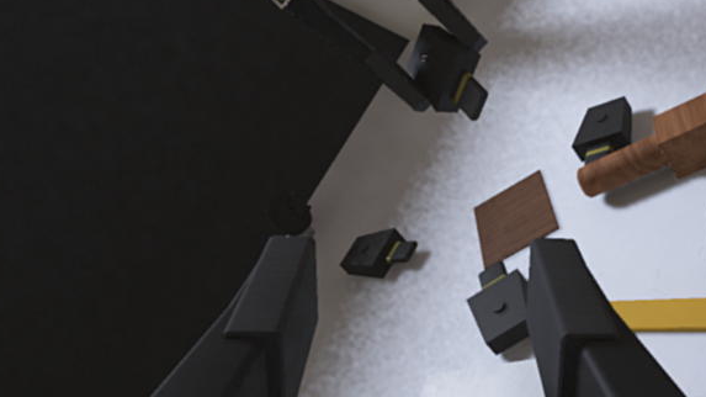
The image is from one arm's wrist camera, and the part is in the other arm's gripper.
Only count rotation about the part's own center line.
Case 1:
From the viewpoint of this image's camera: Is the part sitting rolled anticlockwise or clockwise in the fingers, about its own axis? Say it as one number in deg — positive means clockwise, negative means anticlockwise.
-25
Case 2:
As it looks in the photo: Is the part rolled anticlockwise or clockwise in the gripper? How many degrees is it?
anticlockwise, 25 degrees
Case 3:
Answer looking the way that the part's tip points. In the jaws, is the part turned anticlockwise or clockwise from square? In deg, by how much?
clockwise, 25 degrees
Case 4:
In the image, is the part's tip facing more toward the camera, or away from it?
toward
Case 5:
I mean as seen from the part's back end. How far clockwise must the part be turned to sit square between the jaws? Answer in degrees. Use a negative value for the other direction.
-25
